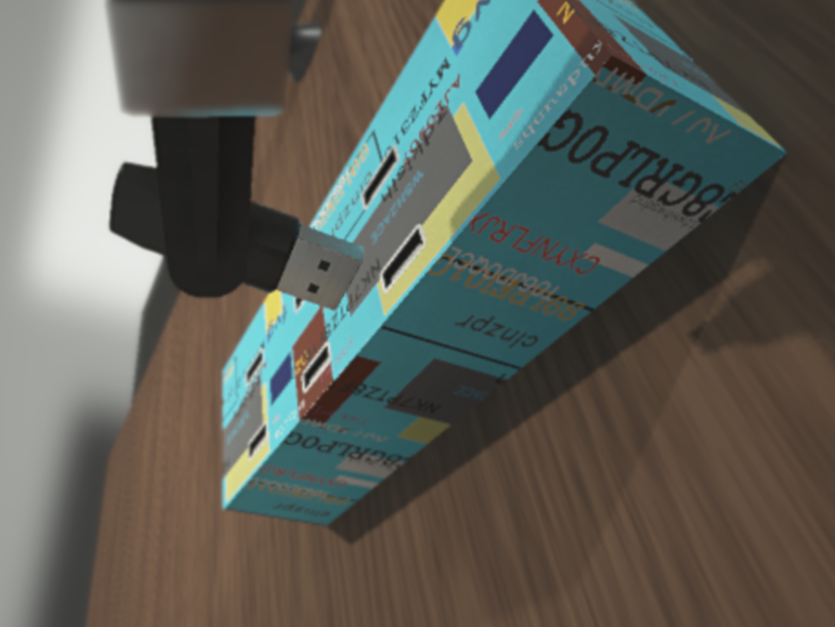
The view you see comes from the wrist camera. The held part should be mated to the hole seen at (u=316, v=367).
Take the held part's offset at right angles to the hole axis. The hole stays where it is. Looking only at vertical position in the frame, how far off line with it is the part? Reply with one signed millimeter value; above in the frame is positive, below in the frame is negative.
+19 mm

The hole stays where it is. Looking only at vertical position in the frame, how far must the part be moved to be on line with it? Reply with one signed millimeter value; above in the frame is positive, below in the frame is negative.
-19 mm

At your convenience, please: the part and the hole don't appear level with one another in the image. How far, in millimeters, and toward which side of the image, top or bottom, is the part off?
Toward the top, 19 mm

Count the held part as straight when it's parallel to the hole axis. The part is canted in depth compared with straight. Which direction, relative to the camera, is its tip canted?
Toward the camera

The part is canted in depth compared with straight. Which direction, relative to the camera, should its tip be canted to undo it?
Away from the camera

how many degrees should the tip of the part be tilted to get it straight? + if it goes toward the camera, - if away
-15°

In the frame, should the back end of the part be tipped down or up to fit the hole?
down

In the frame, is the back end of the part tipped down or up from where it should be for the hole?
up

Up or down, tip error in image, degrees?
Down 3°

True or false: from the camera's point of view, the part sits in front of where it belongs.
True

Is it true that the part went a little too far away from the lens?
No

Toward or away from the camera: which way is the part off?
Toward the camera
